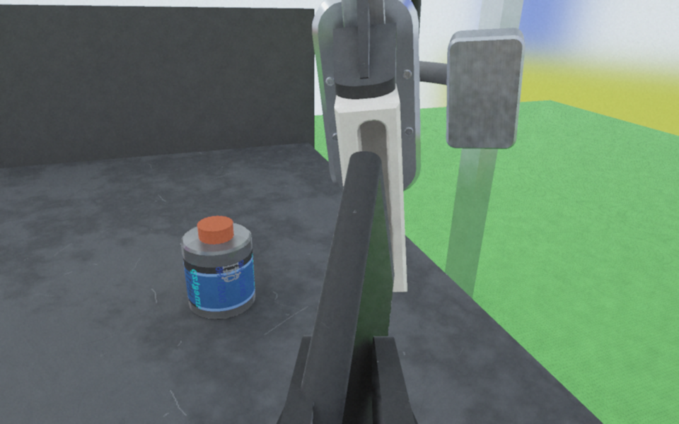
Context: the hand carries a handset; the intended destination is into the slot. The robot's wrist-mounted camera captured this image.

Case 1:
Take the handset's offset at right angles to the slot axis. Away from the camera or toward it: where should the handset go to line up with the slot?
Away from it

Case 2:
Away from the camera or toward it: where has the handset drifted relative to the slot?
Toward it

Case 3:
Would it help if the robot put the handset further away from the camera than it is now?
Yes

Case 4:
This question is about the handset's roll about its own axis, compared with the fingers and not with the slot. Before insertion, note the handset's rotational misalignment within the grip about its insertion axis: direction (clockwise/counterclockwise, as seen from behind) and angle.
Counterclockwise, 8°

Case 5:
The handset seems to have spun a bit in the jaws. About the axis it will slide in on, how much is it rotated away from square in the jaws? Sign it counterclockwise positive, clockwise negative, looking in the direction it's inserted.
8°

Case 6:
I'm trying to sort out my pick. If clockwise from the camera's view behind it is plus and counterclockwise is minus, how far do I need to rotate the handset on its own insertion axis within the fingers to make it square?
8°

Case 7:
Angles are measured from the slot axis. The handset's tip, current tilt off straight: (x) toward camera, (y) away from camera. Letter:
x

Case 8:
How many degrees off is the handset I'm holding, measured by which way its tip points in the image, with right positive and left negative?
8°

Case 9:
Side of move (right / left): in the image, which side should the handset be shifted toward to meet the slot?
Right

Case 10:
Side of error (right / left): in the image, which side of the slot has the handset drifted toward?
Left

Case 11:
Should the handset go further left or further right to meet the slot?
right
